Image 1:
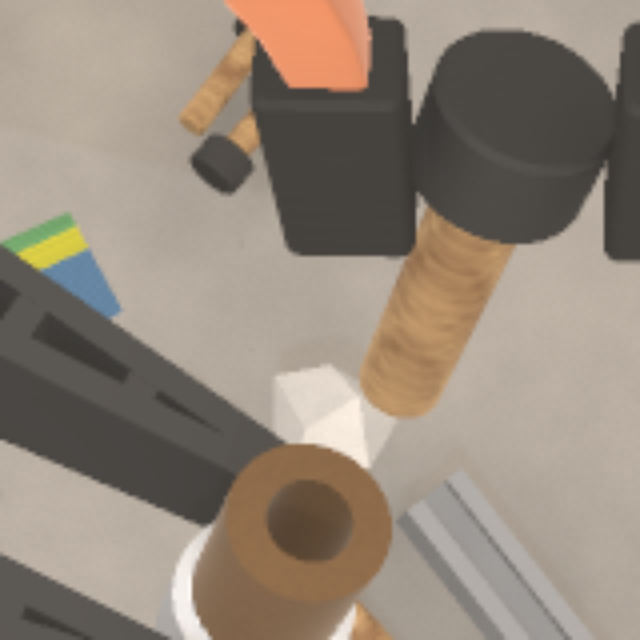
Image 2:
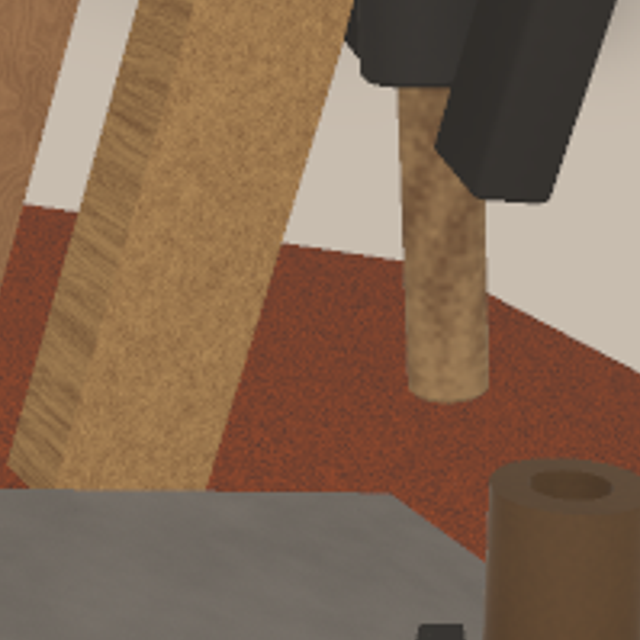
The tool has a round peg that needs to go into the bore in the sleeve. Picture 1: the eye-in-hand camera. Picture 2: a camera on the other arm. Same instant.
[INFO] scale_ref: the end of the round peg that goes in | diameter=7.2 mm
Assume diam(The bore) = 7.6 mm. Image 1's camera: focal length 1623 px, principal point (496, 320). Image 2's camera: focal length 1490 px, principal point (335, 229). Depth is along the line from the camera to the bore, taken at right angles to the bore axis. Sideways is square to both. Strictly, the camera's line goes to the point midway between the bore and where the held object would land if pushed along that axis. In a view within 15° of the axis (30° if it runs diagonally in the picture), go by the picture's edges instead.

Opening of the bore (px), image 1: (310, 520)
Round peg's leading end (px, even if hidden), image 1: (399, 385)
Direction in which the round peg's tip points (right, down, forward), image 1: [-0.29, 0.57, 0.77]
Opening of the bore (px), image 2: (570, 484)
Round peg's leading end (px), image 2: (448, 390)
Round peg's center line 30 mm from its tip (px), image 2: (438, 54)
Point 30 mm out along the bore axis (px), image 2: (587, 151)
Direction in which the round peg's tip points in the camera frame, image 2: [0.05, 0.97, 0.24]
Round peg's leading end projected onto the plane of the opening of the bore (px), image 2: (445, 477)
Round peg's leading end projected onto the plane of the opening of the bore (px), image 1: (374, 427)

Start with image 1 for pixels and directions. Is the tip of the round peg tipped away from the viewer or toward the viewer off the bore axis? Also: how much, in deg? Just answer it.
Toward, 4°

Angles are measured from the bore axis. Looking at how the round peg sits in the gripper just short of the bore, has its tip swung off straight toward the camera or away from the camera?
Its tip has swung 4° toward the camera.

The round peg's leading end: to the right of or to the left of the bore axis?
Right

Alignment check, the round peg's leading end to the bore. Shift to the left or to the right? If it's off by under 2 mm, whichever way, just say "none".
none

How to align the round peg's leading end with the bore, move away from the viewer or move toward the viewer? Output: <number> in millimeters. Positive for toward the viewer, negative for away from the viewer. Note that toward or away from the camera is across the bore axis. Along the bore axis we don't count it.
11.1

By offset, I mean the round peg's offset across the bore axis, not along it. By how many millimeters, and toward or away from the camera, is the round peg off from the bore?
11.1 mm away from the camera.

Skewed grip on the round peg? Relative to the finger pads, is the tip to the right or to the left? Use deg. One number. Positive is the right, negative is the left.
-16
